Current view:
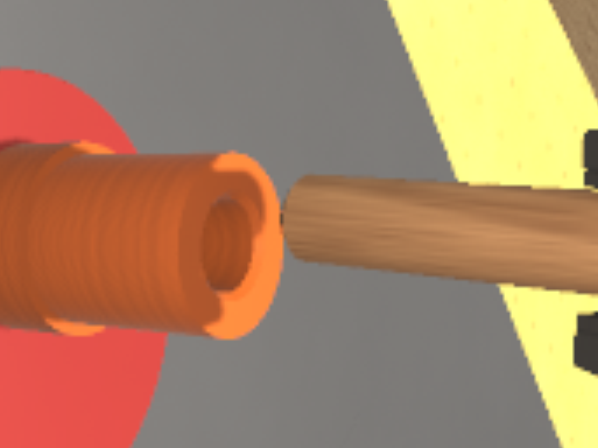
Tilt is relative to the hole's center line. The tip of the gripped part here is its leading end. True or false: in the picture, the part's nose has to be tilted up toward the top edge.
False

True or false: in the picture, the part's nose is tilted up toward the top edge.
True

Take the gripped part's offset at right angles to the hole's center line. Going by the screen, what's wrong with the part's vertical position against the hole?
It's high

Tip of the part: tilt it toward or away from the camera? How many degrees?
Toward, 4°

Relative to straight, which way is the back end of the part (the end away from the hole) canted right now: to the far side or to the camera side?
Camera side

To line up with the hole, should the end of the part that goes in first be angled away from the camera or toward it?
toward

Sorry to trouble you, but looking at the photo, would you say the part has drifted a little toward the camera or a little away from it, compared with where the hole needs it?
away
